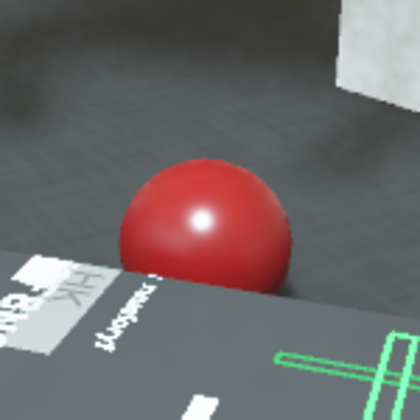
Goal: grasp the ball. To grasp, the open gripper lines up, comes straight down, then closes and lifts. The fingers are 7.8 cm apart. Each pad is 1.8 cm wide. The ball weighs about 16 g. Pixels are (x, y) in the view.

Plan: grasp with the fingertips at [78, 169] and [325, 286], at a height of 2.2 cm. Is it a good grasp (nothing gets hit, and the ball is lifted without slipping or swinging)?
Yes.
